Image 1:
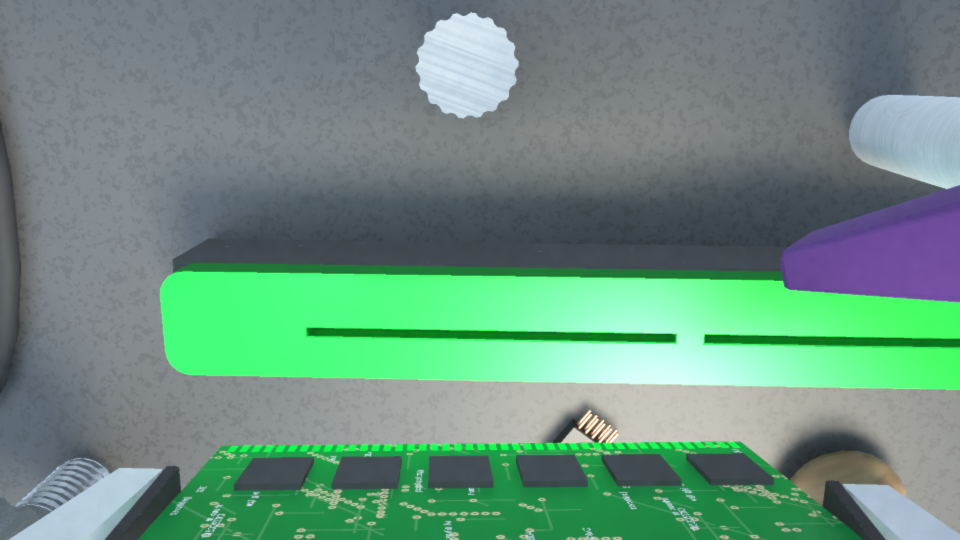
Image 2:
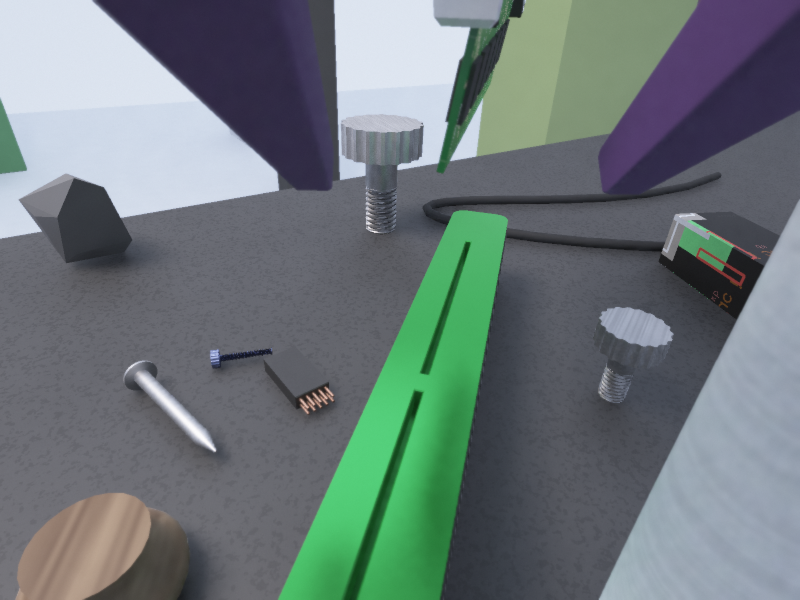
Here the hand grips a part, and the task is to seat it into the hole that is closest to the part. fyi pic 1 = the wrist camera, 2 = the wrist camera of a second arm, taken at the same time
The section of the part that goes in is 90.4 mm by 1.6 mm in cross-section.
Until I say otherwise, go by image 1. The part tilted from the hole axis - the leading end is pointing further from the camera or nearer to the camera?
further
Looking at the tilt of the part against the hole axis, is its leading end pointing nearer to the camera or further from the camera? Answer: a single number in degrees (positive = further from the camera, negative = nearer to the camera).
10
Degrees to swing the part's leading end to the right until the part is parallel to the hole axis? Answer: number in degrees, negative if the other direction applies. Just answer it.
4
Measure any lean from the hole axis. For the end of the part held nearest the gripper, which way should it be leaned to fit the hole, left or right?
left
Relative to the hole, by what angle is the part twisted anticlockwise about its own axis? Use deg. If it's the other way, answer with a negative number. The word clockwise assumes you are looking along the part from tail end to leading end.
0
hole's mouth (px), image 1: (490, 335)
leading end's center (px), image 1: (485, 447)
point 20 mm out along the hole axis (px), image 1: (488, 364)
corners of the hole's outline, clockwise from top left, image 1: (313, 328), (668, 334), (668, 342), (313, 336)
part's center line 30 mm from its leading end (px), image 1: (497, 513)
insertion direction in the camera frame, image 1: [0.03, -0.24, 0.97]
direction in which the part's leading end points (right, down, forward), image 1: [-0.05, -0.08, 1.00]
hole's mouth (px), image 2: (451, 292)
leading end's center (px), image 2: (470, 117)
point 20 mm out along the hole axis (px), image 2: (456, 242)
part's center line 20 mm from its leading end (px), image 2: (489, 42)
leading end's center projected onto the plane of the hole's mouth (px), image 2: (451, 293)
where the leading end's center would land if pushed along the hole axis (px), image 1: (491, 335)
